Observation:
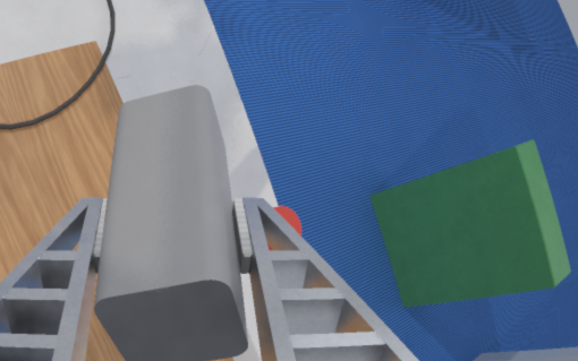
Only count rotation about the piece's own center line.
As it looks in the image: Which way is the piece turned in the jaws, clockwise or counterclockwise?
counterclockwise
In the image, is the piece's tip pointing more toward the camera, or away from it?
away
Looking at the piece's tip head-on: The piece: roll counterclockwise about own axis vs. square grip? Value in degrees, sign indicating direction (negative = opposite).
-16
